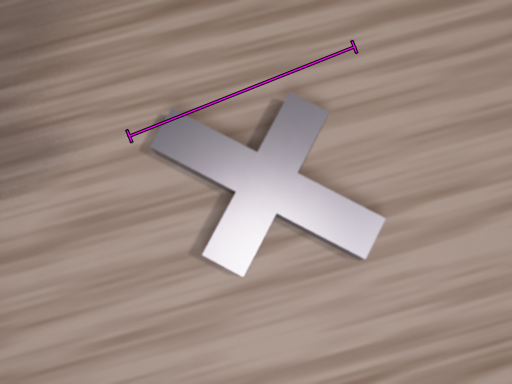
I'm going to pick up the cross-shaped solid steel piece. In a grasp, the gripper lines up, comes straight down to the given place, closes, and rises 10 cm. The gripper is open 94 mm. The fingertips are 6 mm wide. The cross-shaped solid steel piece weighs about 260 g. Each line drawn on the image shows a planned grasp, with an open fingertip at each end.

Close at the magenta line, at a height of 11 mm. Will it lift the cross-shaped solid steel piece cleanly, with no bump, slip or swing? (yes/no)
no
